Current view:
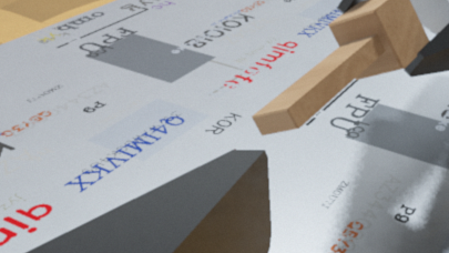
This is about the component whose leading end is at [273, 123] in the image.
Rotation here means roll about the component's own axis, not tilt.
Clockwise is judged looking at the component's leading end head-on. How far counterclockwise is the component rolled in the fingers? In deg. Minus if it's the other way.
-28.6
